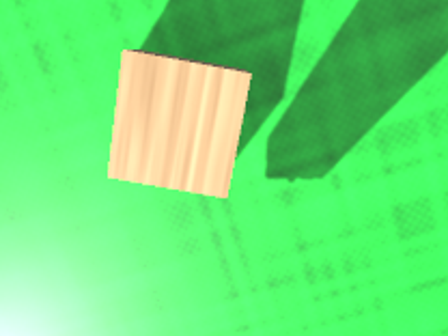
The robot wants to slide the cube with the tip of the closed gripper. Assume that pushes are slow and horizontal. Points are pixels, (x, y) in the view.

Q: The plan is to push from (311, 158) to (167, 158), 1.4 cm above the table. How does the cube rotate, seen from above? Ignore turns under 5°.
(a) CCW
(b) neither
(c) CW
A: c
